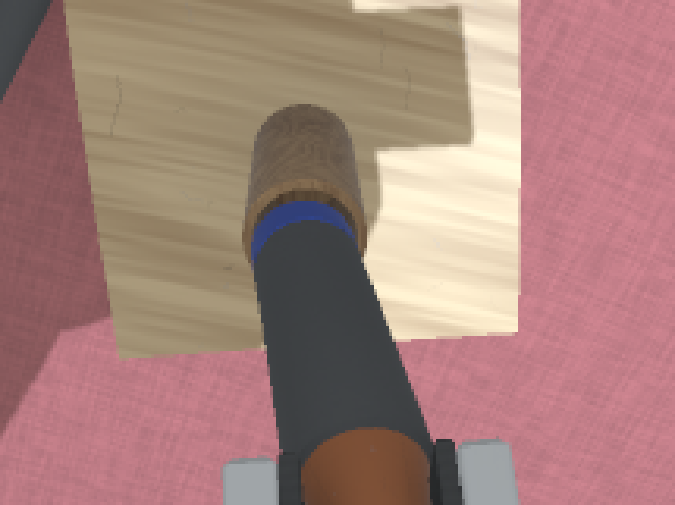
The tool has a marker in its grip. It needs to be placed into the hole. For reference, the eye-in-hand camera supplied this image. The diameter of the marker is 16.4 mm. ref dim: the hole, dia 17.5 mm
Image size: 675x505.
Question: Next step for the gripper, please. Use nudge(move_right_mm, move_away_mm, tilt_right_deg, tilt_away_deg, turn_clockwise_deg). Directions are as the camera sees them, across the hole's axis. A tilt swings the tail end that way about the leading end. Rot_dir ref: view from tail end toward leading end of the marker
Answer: nudge(0.5, 1.5, -6, -1, 0)

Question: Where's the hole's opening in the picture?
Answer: (305, 239)

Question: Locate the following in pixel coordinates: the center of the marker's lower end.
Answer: (302, 246)

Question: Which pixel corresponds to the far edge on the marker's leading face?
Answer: (302, 287)

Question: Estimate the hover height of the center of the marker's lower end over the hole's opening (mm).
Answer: 7

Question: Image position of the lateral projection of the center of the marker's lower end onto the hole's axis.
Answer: (305, 255)

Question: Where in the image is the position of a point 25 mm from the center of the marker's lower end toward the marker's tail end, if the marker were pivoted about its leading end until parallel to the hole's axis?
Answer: (302, 314)

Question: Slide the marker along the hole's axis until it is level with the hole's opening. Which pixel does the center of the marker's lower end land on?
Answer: (301, 230)
